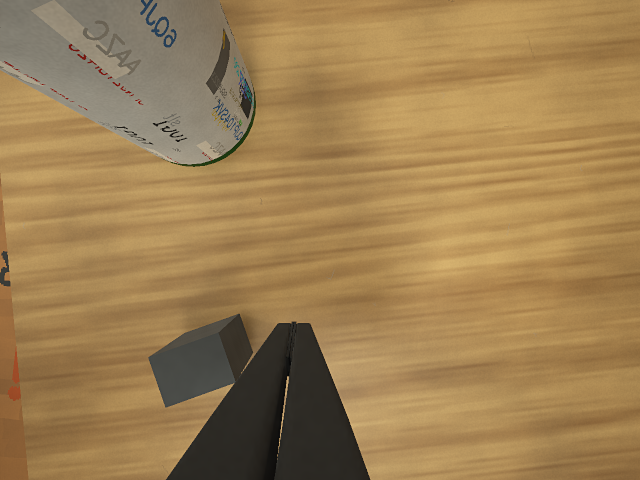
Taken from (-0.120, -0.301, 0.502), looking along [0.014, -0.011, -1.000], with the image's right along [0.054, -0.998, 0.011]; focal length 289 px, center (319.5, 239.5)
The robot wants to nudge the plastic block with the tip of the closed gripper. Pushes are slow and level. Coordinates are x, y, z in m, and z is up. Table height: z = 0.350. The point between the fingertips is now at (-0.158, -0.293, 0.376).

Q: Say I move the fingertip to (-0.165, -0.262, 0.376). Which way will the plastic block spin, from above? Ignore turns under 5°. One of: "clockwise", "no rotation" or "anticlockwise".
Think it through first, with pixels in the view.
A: The push goes from (294, 329) to (221, 343).
In the view, it goes mostly left.
The center of mass is at (207, 354). Projected to the push's height, it's at (198, 363).
The push's line passes above the center of mass.
Pushing left, above the center of mass, turns it counterclockwise.
Answer: anticlockwise

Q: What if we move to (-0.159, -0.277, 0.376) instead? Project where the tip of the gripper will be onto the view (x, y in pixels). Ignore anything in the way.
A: (256, 330)

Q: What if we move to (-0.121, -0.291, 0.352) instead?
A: (298, 243)

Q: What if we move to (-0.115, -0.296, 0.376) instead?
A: (307, 232)

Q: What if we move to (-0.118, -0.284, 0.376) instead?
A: (277, 237)

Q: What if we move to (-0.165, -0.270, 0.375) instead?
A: (240, 341)

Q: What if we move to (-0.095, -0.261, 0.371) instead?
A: (231, 183)

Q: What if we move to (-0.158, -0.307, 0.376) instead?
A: (326, 331)

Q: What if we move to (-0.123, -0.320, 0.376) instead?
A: (359, 253)
